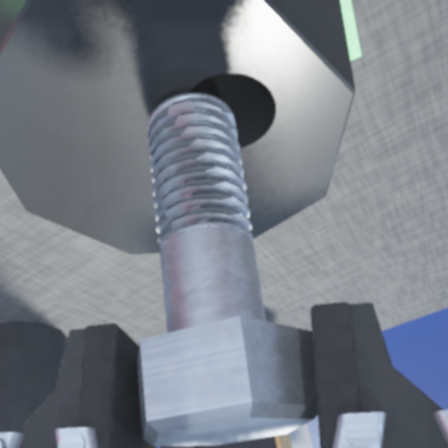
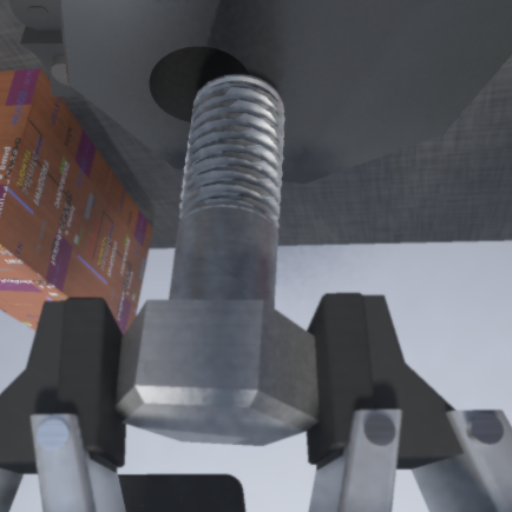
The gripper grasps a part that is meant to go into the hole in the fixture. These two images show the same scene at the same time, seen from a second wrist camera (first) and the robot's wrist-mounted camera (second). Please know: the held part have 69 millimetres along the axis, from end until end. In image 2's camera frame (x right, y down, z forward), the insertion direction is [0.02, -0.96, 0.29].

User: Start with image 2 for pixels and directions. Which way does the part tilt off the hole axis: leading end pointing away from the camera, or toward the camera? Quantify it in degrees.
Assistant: away, 4 degrees
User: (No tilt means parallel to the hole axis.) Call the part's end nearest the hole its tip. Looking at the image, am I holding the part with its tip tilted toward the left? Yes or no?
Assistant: No
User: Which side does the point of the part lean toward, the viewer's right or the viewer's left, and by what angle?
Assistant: The viewer's right, 4°
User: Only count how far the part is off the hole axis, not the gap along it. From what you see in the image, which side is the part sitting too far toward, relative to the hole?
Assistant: The right
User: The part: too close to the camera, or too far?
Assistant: Too far
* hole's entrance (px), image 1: (228, 115)
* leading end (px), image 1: (191, 125)
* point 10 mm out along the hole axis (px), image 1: (230, 150)
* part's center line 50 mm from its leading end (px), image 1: (217, 336)
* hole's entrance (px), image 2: (200, 88)
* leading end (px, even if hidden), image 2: (238, 109)
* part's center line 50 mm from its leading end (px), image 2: (219, 324)
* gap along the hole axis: 3 mm
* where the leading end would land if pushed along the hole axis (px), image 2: (238, 96)
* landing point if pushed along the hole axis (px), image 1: (190, 113)
